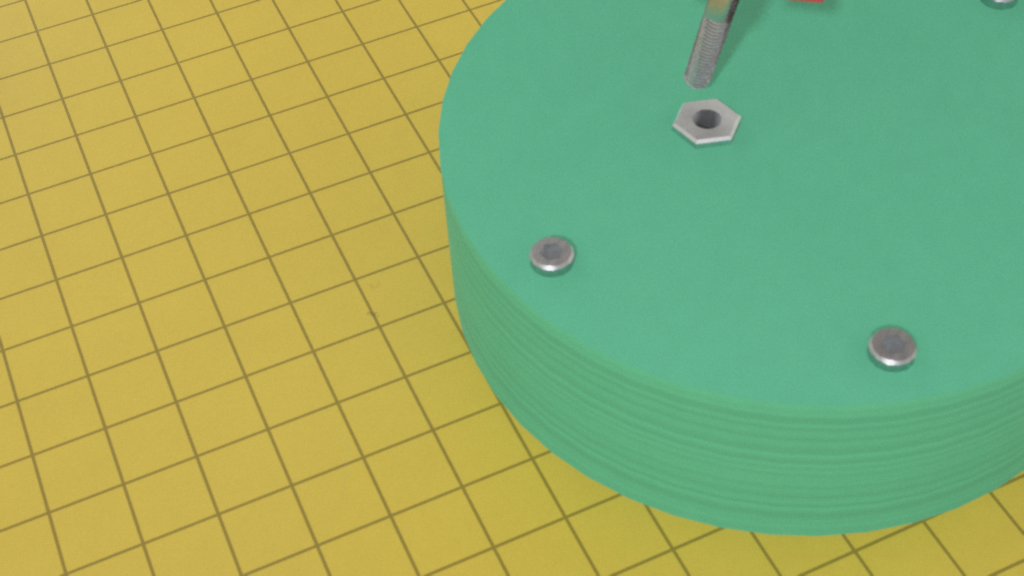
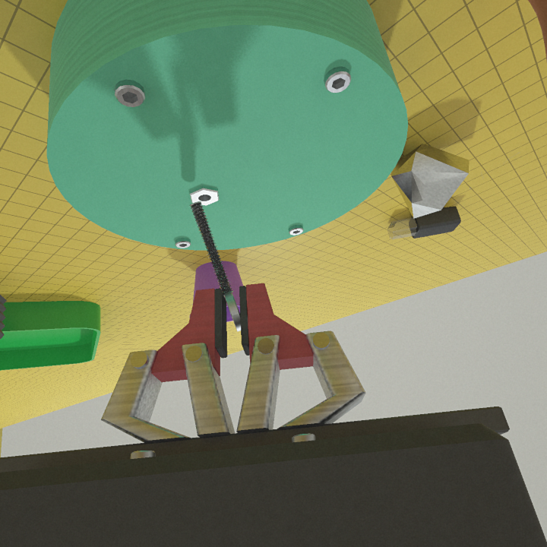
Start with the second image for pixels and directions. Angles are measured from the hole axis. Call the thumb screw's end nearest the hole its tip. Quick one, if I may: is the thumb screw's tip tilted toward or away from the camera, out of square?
Toward

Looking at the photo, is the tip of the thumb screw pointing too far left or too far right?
It's pointing too far left.

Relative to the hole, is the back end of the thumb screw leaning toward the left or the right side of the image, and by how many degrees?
Toward the right side, 13 degrees

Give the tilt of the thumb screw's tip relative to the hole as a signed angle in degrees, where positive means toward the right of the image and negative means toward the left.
-13°

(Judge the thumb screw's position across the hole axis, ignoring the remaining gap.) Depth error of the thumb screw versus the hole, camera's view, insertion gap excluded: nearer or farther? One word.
nearer

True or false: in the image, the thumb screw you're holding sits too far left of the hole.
True

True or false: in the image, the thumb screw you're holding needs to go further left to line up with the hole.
False
